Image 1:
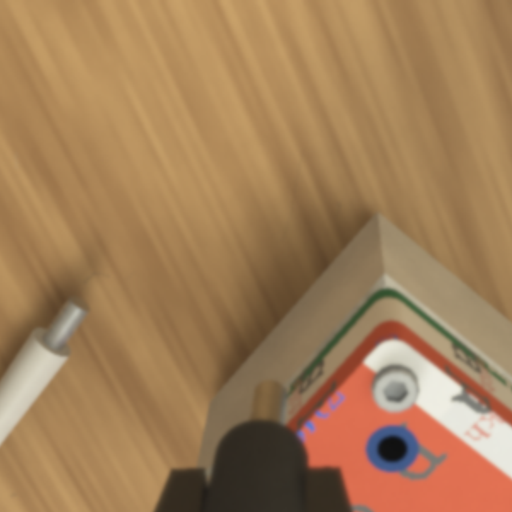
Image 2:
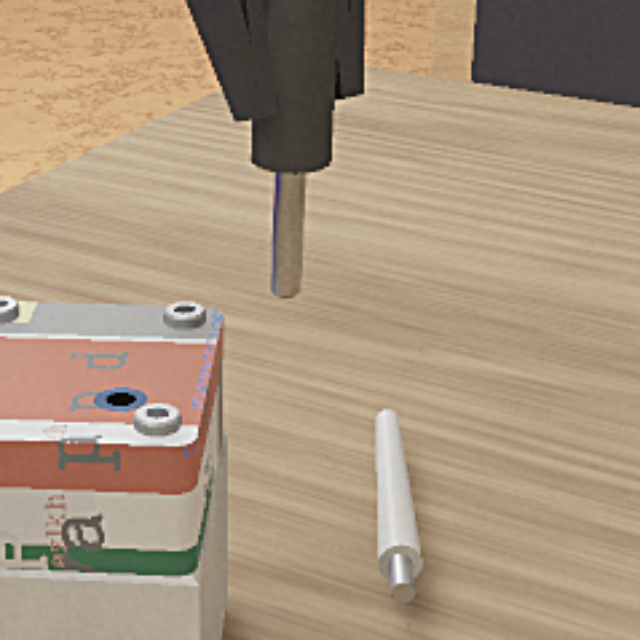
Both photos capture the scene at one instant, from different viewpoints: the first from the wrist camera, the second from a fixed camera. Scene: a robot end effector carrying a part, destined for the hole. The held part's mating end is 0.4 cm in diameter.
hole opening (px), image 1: (392, 448)
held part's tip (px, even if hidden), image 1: (270, 393)
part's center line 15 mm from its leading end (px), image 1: (263, 449)
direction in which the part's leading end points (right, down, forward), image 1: [-0.01, -0.43, 0.90]
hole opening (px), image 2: (120, 399)
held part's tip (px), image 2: (285, 294)
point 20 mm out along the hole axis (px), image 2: (116, 262)
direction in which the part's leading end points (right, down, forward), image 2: [0.00, 0.86, 0.51]
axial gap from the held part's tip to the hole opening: 17.3 mm
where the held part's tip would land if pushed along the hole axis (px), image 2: (283, 414)
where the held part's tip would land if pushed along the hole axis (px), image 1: (276, 337)
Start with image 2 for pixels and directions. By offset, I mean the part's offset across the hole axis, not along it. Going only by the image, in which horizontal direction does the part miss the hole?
Rightward
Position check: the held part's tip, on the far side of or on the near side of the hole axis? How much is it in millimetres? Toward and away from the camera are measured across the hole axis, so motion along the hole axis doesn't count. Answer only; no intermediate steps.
4.9 mm to the near side
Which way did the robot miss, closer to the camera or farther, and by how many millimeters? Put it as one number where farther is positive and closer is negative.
-4.9 mm
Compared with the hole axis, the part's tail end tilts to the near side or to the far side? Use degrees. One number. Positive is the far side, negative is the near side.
-1
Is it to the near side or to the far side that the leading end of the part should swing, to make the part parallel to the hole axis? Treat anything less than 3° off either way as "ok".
ok
